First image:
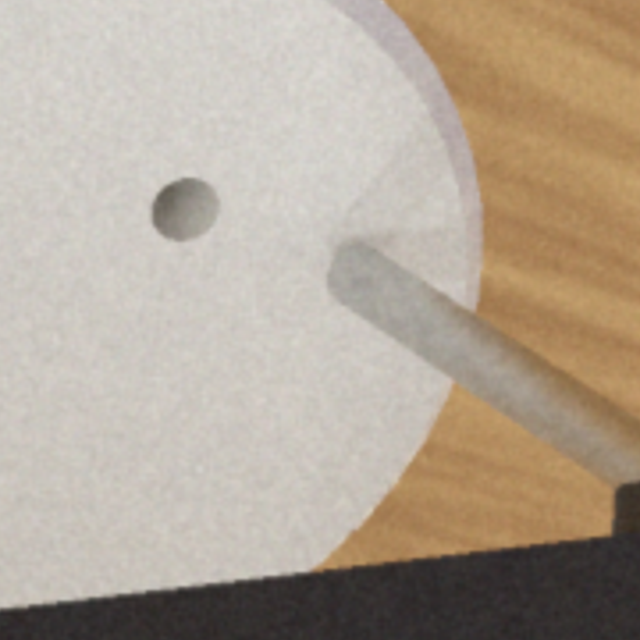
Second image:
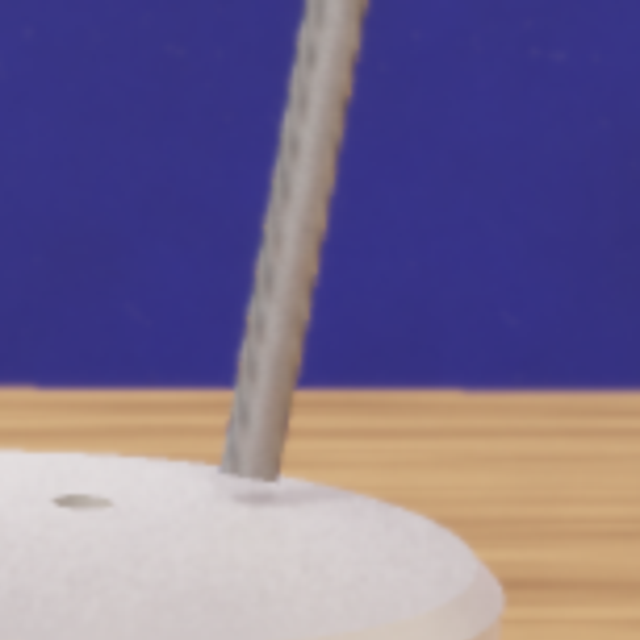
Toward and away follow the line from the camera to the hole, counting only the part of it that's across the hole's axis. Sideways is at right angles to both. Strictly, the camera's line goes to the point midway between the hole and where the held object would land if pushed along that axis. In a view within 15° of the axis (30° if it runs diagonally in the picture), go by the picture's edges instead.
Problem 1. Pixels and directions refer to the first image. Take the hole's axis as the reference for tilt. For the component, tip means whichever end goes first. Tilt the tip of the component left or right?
Right
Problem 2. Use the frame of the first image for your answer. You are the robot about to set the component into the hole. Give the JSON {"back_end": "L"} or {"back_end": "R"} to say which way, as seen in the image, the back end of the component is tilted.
{"back_end": "R"}
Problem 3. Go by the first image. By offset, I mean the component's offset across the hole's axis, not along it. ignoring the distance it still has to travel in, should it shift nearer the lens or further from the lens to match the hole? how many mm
nearer the lens, 10 mm
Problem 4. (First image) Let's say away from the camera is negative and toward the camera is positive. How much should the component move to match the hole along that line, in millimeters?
+10 mm
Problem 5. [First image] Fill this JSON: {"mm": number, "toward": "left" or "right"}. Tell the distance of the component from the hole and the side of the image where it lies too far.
{"mm": 6, "toward": "right"}
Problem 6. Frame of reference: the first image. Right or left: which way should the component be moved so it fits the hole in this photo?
left
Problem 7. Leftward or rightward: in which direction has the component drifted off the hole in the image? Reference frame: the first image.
Rightward
